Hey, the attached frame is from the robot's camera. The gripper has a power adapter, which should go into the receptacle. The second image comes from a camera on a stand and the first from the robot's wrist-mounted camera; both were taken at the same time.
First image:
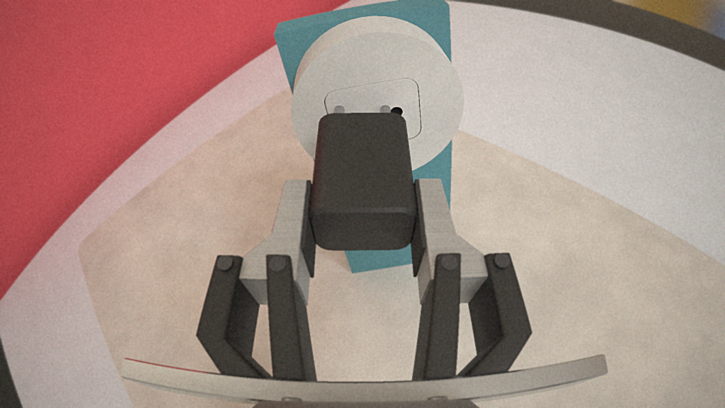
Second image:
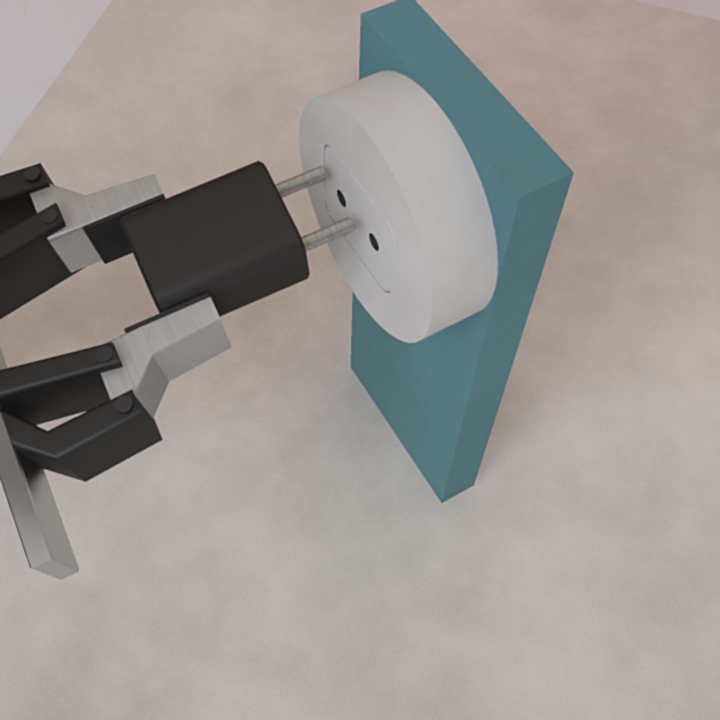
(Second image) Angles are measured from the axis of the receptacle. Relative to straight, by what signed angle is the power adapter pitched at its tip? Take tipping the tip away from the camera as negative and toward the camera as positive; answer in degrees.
+9°
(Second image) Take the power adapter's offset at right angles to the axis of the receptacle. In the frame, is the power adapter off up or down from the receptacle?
up
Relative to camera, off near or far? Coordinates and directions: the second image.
Near
